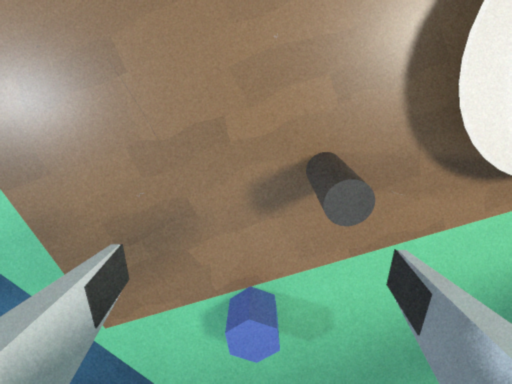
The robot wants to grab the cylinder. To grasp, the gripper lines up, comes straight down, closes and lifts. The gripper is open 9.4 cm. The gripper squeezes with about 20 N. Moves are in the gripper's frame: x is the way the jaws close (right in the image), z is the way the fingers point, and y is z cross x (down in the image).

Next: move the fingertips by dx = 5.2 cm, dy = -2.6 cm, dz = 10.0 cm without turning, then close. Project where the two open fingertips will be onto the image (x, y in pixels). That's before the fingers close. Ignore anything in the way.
[267, 139] and [410, 141]

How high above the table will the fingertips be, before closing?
3.4 cm

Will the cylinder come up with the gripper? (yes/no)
no
